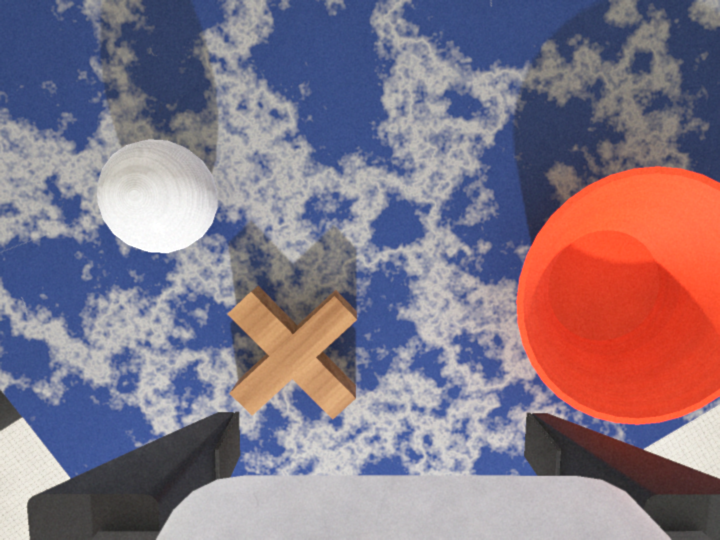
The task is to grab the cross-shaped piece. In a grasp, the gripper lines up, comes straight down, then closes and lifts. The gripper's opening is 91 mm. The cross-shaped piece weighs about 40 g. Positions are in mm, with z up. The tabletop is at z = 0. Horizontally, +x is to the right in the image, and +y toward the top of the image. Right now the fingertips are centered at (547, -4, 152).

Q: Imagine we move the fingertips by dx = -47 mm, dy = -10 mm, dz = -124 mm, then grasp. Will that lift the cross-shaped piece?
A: No.
